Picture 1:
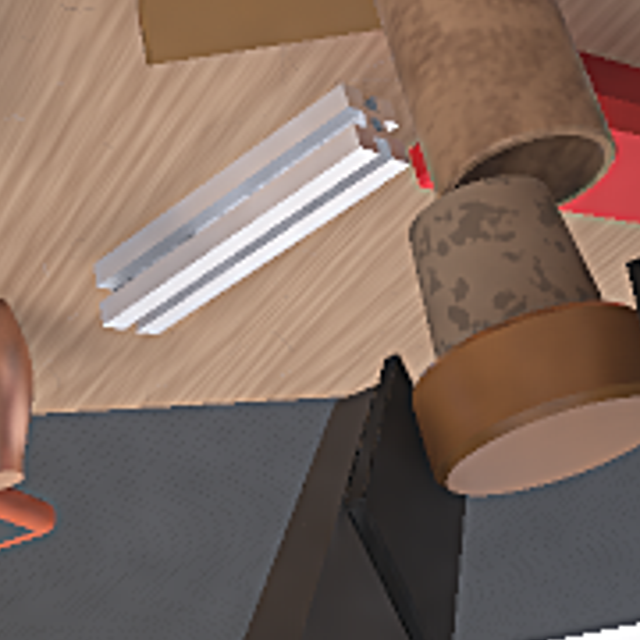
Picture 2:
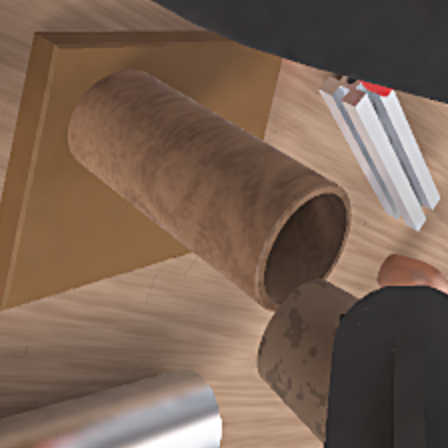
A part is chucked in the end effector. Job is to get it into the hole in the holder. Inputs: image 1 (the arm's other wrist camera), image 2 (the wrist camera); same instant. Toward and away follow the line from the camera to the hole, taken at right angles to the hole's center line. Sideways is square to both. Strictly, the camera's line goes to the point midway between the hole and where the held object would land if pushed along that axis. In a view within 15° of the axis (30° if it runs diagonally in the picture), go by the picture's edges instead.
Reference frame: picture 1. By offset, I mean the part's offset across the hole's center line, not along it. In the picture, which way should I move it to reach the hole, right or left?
right
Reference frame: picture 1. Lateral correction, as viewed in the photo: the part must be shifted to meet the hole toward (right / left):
Right
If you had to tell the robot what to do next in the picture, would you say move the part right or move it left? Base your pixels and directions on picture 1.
I'd say move it right.
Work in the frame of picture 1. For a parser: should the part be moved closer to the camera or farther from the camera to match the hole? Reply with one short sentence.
It should be moved farther from the camera.
